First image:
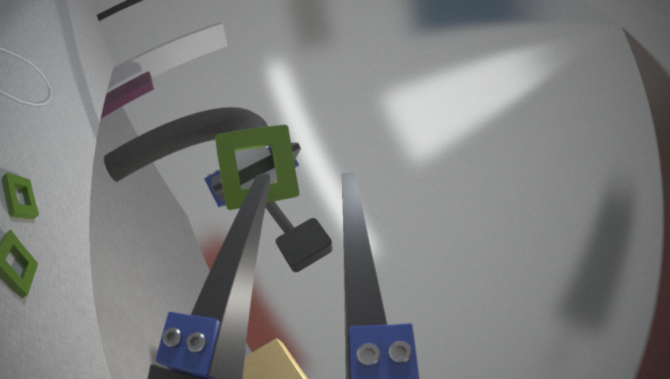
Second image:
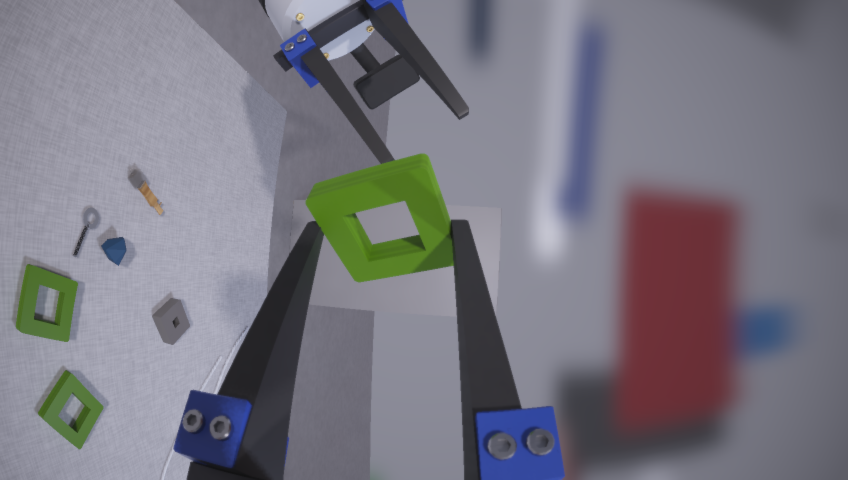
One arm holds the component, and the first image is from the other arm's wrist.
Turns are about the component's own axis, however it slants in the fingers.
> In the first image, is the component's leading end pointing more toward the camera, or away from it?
Toward
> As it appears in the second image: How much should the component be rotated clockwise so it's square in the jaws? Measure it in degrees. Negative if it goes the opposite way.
17
